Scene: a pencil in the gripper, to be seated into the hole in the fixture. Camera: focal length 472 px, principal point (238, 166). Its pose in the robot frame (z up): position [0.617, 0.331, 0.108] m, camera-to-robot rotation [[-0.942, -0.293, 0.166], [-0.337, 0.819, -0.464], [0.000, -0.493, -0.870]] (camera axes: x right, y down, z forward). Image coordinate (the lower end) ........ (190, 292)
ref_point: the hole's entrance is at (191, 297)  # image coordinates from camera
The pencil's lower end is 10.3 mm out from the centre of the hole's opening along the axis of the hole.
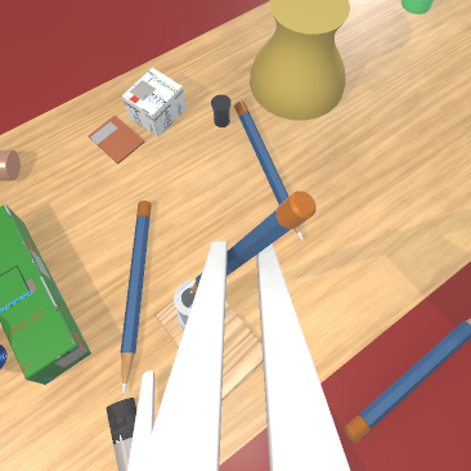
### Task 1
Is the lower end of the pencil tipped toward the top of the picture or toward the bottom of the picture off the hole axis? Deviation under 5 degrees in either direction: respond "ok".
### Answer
ok

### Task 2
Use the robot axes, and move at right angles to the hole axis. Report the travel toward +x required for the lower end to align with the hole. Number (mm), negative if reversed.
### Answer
1

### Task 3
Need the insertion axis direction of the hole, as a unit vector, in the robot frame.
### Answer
[0.00, 0.00, -1.00]

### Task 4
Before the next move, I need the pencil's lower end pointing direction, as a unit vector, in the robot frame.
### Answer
[0.36, 0.12, -0.93]

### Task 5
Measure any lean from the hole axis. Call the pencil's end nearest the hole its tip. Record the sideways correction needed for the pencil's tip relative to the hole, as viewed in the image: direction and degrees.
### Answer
Right, 22°

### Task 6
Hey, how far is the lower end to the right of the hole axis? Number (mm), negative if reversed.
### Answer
1

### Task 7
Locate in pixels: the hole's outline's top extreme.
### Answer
(191, 287)

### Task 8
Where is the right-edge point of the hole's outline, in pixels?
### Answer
(201, 297)

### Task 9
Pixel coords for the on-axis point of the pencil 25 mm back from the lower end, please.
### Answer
(207, 279)

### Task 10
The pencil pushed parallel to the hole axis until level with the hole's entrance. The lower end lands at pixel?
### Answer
(192, 298)

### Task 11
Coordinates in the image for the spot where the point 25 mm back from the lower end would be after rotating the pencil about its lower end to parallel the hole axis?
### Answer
(185, 277)
